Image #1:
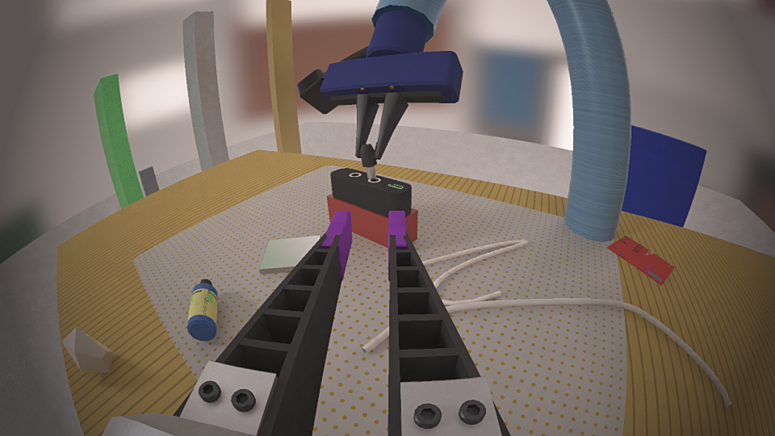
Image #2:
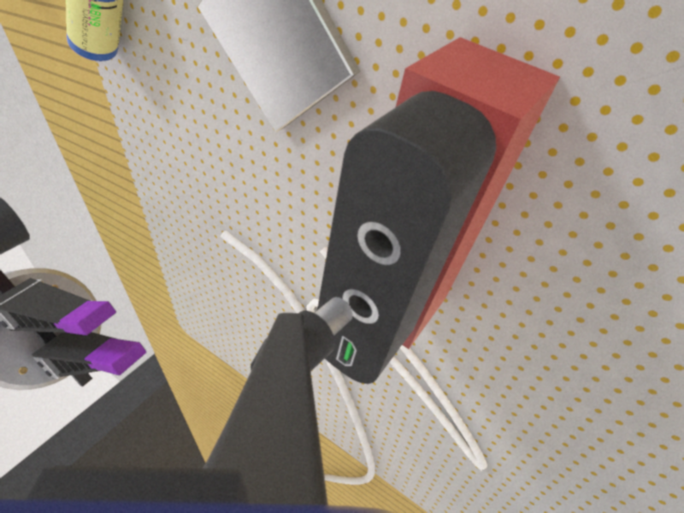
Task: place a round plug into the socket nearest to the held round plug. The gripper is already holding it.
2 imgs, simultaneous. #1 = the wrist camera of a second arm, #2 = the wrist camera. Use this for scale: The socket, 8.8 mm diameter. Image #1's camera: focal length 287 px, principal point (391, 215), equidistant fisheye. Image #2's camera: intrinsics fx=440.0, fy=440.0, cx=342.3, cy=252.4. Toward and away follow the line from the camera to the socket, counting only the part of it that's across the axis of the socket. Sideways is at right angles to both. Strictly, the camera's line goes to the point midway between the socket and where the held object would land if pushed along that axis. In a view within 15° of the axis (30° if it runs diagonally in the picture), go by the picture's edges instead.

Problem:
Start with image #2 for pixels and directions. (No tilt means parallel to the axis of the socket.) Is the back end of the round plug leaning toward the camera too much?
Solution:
Yes

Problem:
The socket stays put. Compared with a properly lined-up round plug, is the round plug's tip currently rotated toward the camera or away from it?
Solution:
The tip is rotated 7° away from the camera.

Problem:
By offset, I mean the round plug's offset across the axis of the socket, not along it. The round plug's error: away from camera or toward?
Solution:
Away from the camera.

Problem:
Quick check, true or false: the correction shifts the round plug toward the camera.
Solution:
True

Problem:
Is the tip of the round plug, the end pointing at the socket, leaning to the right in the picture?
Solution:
Yes

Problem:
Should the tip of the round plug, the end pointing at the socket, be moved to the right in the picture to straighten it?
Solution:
No

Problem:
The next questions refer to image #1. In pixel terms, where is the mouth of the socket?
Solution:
(374, 180)

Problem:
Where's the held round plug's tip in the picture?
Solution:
(372, 178)

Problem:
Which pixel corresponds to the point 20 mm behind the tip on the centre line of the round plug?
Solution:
(368, 159)

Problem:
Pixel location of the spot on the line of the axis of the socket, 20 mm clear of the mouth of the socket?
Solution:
(373, 161)

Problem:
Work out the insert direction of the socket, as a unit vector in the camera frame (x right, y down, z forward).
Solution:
[0.02, 0.88, 0.47]

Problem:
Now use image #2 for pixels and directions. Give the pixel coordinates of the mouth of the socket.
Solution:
(360, 306)

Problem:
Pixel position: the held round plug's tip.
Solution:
(343, 307)

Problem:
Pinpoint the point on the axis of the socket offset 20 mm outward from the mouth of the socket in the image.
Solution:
(320, 350)

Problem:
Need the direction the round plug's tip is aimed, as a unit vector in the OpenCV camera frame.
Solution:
[0.58, -0.42, 0.69]

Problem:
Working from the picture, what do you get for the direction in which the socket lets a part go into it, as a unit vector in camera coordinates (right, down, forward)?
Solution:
[0.58, -0.54, 0.62]

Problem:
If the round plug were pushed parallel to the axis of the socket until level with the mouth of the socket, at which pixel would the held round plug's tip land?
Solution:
(349, 301)

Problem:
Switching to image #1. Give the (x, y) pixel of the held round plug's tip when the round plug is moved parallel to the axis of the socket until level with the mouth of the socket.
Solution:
(372, 181)

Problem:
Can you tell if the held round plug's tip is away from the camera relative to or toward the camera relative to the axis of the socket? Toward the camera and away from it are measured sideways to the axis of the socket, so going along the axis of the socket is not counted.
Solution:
toward

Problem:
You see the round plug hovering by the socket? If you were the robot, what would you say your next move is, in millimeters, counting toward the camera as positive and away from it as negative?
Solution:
-3.4 mm
